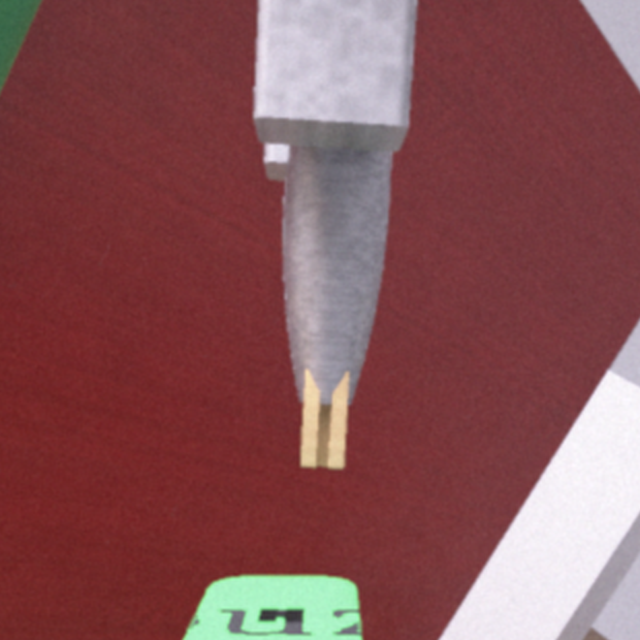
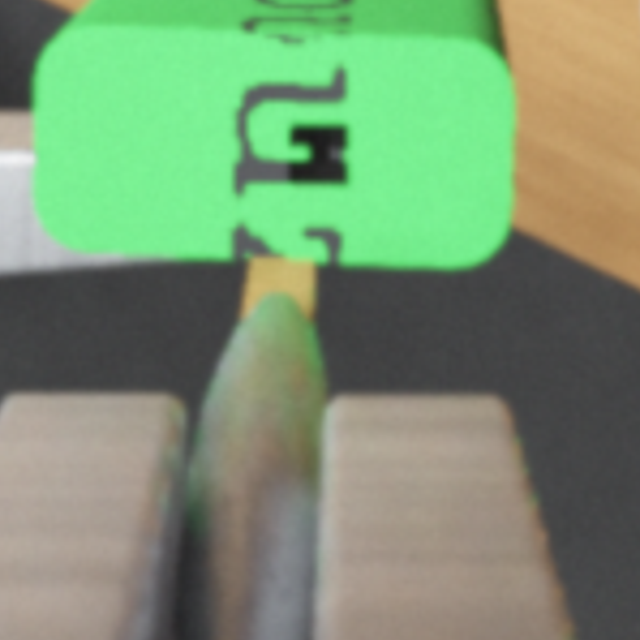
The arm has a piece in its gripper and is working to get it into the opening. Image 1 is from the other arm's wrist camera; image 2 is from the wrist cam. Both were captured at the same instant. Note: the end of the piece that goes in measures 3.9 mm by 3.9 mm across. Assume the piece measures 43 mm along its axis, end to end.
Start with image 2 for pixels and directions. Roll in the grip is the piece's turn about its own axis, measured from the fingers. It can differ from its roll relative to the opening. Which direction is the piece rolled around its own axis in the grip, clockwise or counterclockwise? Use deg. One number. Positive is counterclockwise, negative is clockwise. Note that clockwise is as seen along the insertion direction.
0
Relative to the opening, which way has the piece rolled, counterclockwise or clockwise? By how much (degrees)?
Counterclockwise, 1 deg
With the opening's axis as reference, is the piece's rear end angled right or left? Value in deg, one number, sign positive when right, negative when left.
3
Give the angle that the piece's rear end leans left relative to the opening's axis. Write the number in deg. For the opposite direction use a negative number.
-3
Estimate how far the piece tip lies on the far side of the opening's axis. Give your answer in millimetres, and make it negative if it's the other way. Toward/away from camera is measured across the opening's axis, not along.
4.2
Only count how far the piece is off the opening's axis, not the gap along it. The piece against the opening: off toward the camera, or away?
away
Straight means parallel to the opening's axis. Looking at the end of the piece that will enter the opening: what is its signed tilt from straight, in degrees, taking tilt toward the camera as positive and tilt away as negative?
3°
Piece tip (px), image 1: [321, 465]
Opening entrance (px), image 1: [281, 615]
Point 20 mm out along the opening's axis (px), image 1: [279, 412]
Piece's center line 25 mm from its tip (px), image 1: [336, 196]
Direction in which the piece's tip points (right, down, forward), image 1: [-0.06, 0.99, 0.10]
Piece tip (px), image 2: [283, 288]
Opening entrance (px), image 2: [319, 153]
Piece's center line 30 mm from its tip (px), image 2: [252, 560]
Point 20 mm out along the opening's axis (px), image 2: [298, 251]
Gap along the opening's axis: 15.1 mm
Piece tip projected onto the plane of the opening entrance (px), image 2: [300, 210]
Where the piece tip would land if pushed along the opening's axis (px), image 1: [321, 618]
